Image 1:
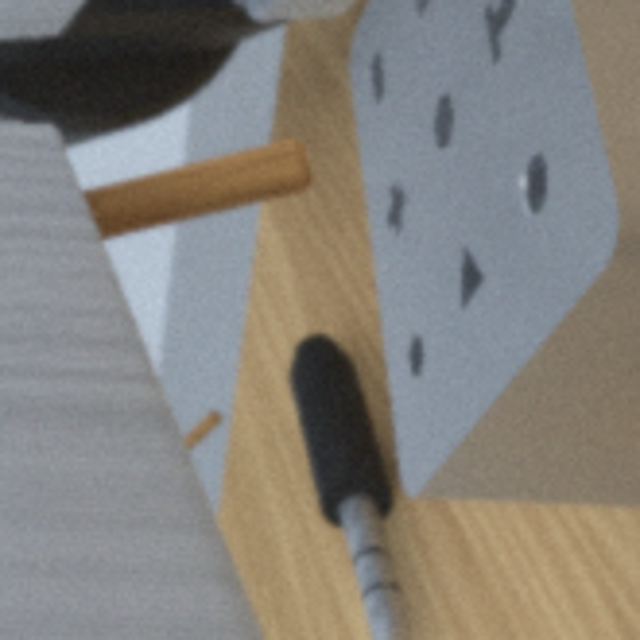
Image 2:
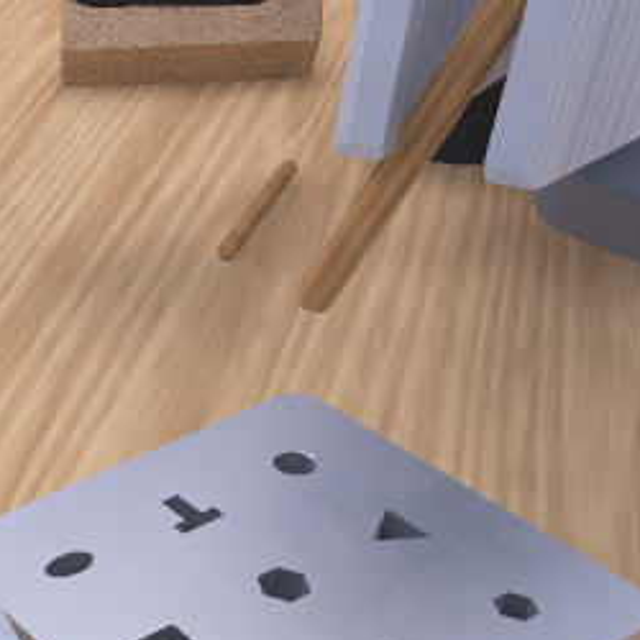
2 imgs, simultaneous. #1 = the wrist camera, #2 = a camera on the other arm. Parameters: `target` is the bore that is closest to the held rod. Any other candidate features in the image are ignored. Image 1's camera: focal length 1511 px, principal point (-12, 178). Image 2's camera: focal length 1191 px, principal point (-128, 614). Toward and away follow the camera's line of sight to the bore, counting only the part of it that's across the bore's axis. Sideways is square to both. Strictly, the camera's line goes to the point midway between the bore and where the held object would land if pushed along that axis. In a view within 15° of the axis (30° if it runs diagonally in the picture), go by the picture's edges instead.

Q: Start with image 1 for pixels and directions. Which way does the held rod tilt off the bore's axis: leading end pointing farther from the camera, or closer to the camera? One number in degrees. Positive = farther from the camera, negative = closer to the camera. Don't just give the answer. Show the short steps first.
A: If it were straight, the held rod would be seen about 76° from end-on
It's seen about 88° from end-on
Its tail end leans 88 - 76 = 12° farther from the camera, so its leading end points closer to the camera
Answer: -12

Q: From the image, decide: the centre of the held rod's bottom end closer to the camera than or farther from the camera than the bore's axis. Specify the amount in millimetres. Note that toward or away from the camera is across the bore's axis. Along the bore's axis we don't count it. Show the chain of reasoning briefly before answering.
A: Image 1: leading end at (307, 162), bore at (533, 183)
Image 2: leading end at (310, 303), bore at (294, 462)
Let g be the gap along the axis, d the offset away from image 1's camera, and s the offset downward in image 1
s ≈ -0.6 mm
In image 1 it looks 16.1 mm out along the axis: 0.93 g + 0.37 d = 16.1
In image 2 it looks 17.3 mm out along the axis: 0.82 g - 0.55 d + 0.16 s = 17.3
Solving: g = 18.8 mm, d = -3.7 mm
Answer: 3.7 mm closer

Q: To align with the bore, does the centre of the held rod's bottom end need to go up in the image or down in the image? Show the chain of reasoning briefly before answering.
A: Leading end at (307, 162), bore at (533, 183)
Gap along the axis ≈ 18.8 mm
Pushed straight in, it lands at (553, 176)
Its miss has a component of 8.1 px up in the image
Scale that way ≈ 12.98 px/mm
Offset = 8.1 / 12.98 = 0.6 mm
Answer: down

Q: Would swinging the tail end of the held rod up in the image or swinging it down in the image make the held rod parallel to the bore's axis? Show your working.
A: Leading end at (307, 162)
10 mm back along its center line: (178, 194)
If it were straight, that would be at (176, 155)
The difference has a component of 38.8 px down in the image
At about 13.18 px/mm, that's 38.8 / 13.18 = 2.9 mm
Its tail end leans asin(2.9 / 10) = 17° that way, so its leading end points up in the image
Answer: up

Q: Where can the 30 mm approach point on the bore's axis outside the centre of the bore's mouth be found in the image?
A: (152, 162)

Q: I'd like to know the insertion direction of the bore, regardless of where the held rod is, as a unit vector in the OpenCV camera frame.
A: [1.00, 0.05, 0.03]

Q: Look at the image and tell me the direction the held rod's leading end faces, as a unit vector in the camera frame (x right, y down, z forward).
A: [0.96, -0.24, -0.17]

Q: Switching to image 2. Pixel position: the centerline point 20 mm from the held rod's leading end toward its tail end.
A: (413, 146)

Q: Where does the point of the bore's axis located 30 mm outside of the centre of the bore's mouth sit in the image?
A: (342, 221)

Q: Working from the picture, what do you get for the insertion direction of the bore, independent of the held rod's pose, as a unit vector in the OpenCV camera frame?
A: [0.08, 0.73, 0.67]

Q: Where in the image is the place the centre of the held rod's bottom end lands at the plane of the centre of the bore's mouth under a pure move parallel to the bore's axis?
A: (283, 444)
